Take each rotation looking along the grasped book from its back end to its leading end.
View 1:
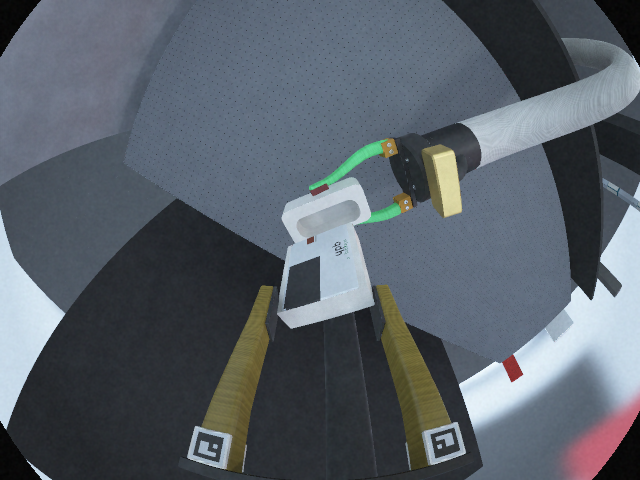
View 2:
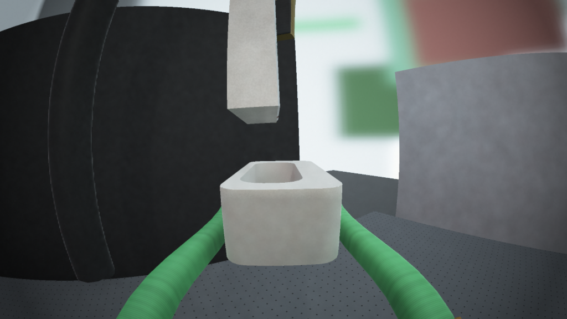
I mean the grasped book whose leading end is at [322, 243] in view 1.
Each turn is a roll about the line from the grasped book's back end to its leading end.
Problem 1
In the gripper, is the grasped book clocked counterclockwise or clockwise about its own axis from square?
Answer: counterclockwise
